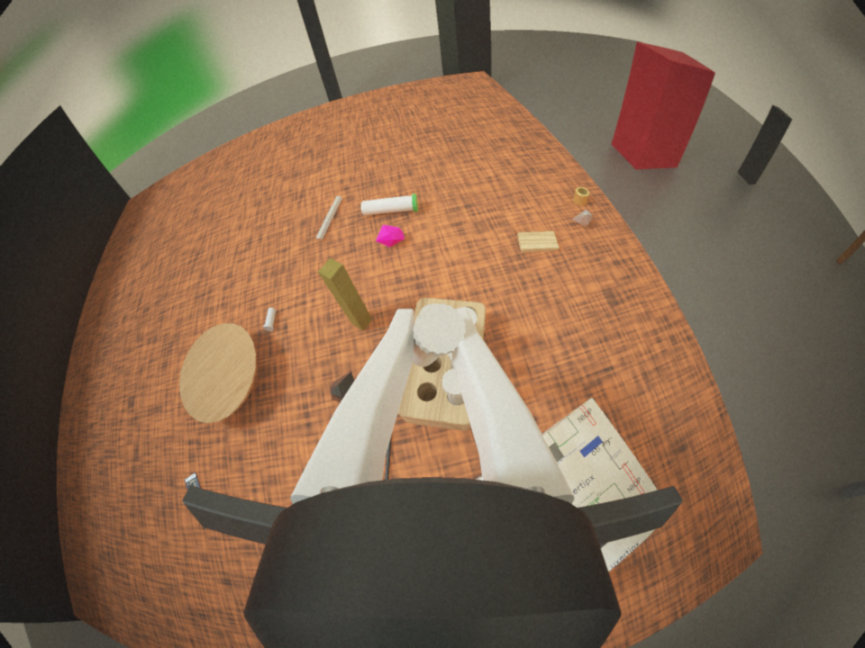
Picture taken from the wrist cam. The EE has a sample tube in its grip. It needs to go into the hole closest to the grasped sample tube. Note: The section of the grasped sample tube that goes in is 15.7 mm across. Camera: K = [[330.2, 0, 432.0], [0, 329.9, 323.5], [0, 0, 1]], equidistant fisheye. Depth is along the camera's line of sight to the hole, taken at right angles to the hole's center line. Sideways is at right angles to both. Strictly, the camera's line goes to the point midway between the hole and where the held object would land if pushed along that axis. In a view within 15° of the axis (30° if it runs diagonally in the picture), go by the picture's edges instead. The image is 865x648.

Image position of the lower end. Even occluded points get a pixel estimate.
(422,353)
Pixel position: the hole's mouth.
(426,391)
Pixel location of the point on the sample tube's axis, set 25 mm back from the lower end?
(426,347)
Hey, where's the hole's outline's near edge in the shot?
(430,400)
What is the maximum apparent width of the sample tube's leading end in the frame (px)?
24
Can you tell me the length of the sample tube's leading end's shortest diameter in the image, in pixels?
23
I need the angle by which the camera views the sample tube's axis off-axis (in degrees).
9
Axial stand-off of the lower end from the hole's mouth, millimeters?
Can't tell exactly from this far: about 64 to 93 mm. A closer look would settle it.
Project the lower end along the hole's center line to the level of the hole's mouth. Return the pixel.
(435,391)
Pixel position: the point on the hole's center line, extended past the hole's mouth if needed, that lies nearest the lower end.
(410,354)
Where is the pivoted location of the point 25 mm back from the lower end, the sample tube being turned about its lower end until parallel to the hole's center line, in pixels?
(416,336)
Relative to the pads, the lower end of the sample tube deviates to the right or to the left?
Left
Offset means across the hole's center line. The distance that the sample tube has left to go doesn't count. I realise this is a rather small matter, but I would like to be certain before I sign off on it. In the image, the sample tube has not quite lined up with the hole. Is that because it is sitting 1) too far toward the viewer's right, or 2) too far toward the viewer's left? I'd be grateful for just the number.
1
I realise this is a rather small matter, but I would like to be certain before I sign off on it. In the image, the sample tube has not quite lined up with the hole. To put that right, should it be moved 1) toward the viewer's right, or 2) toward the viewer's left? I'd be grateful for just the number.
2
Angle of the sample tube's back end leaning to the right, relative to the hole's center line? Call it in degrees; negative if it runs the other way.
7
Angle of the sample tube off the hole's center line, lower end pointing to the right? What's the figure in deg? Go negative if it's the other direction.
-7
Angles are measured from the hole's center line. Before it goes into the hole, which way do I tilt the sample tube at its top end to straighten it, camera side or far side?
Far side
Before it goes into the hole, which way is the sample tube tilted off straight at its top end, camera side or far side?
Camera side
